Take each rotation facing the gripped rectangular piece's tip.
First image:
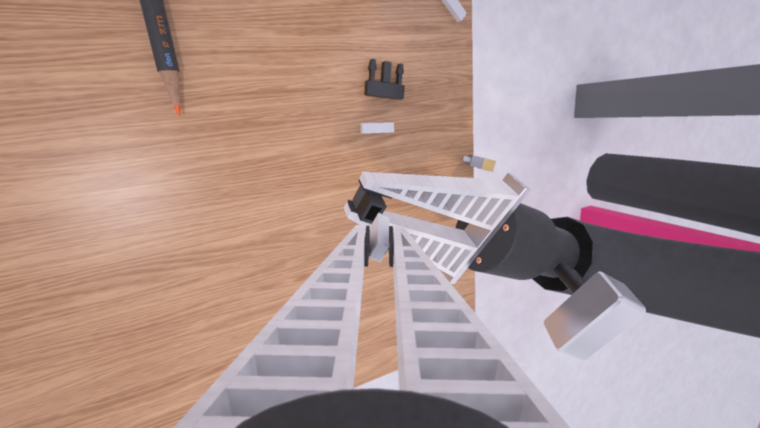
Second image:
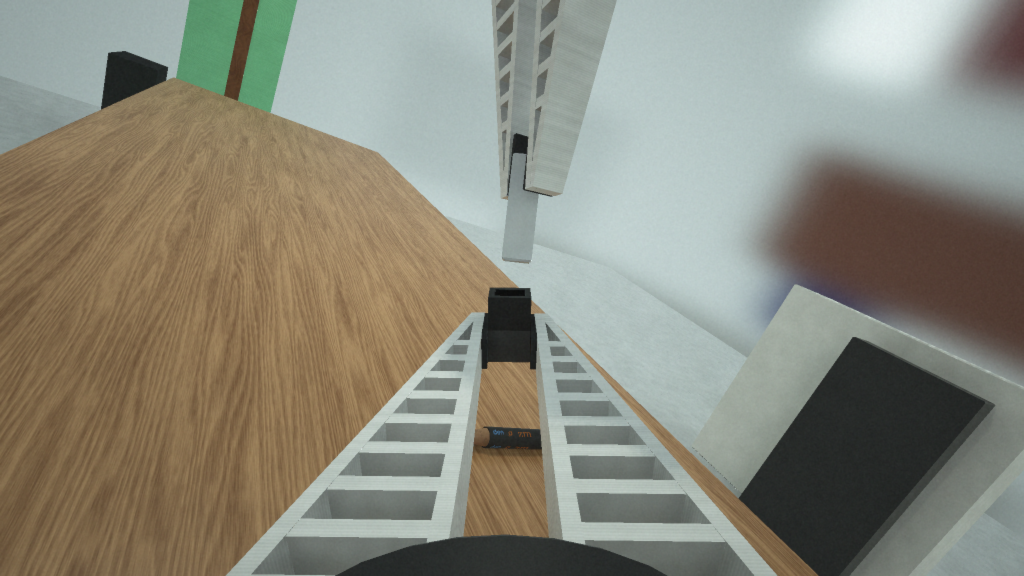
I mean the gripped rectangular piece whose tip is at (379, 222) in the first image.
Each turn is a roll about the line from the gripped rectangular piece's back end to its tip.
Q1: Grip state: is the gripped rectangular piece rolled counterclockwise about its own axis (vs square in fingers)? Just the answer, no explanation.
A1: Yes
